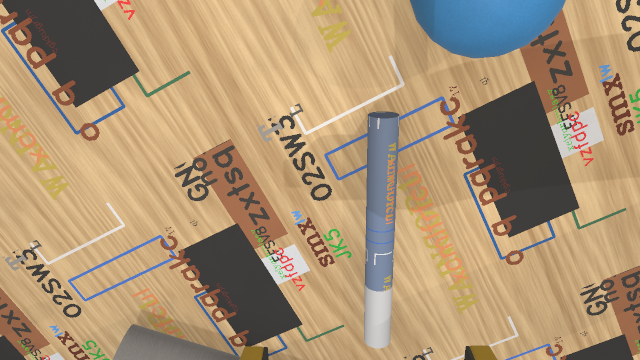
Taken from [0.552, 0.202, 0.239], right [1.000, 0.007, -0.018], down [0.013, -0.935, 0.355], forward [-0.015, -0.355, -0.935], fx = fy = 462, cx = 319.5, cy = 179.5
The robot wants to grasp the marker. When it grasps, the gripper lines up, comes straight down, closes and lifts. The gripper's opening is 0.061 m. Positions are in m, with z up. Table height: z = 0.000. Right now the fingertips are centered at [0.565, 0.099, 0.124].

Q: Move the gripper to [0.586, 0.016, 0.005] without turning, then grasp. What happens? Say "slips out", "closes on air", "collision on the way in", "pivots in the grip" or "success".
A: success
